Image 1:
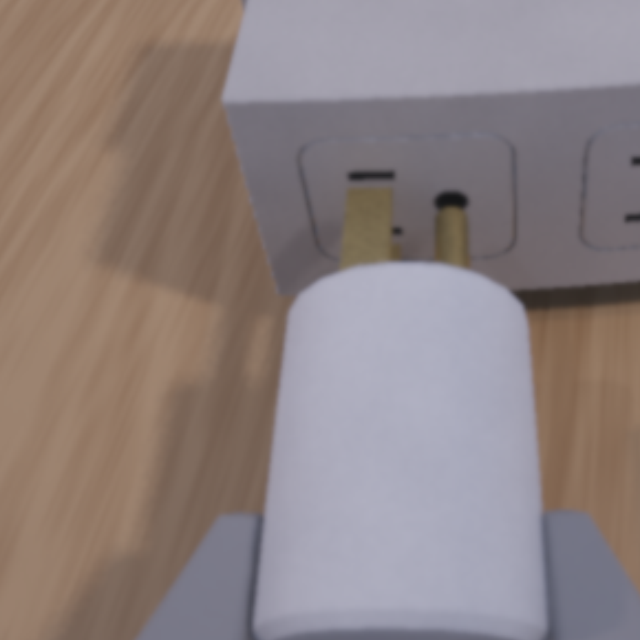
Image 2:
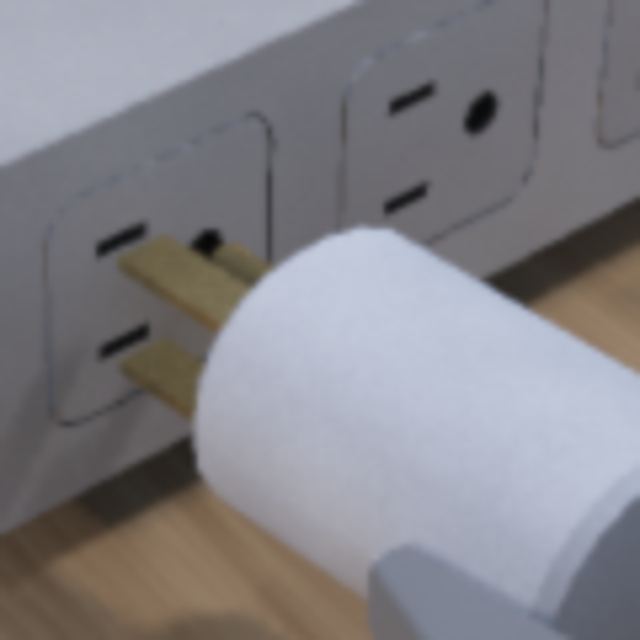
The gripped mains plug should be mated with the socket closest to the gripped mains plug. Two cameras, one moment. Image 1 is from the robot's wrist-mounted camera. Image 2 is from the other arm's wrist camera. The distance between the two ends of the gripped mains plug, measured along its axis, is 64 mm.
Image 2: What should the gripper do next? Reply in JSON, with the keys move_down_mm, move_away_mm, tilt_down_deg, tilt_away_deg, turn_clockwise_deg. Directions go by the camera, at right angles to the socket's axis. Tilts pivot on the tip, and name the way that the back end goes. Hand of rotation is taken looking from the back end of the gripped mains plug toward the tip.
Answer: {"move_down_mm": 0.0, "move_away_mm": 0.0, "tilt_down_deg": 0, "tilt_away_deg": 0, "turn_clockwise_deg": 0}
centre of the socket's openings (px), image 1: [410, 203]
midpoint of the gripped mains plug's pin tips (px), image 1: [410, 217]
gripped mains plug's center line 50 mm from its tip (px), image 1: [403, 543]
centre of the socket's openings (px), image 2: [161, 272]
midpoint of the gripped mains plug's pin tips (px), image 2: [177, 283]
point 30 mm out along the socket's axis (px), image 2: [365, 403]
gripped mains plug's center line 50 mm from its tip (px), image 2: [538, 514]
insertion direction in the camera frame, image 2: [-0.60, -0.48, 0.65]
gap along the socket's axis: 2.6 mm
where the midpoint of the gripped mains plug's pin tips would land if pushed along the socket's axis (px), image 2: [161, 272]
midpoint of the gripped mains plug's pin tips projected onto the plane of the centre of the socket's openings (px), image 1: [410, 203]
